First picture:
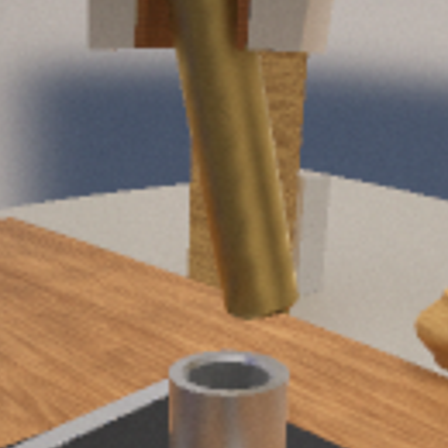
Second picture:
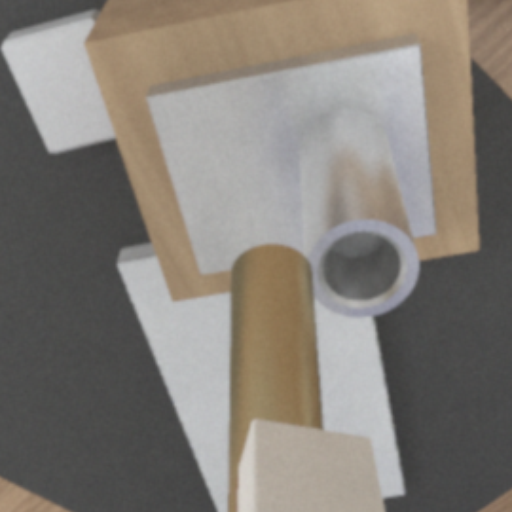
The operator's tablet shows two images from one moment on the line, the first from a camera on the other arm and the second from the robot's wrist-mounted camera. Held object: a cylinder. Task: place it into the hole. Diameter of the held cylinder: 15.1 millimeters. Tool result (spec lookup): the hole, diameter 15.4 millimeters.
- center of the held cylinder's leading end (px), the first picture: [263, 308]
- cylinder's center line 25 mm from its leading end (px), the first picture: [240, 187]
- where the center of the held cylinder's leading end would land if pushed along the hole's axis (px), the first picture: [262, 340]
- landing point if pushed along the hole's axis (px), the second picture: [271, 250]

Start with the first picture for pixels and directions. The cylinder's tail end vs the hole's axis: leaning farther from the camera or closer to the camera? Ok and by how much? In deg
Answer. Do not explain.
0 degrees
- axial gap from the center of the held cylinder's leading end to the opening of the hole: 6.9 mm
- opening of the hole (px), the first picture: [228, 371]

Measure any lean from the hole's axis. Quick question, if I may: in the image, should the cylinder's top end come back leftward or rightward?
It should come back 13° rightward.

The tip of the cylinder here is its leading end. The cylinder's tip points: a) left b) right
b
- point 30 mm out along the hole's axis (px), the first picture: [233, 209]
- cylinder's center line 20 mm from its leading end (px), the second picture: [274, 352]
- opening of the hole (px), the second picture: [362, 270]
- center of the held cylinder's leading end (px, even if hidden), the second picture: [271, 269]

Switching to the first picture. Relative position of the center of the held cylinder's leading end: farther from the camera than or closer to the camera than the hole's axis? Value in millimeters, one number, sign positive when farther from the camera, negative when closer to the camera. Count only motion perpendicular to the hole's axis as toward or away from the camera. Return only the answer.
17.1

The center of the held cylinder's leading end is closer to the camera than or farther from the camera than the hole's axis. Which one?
farther
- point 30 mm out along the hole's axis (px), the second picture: [376, 365]

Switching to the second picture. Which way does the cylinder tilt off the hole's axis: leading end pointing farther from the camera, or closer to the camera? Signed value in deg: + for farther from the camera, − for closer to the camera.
-13

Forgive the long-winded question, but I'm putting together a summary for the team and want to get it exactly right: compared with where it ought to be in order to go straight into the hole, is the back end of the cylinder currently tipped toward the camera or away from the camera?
Away
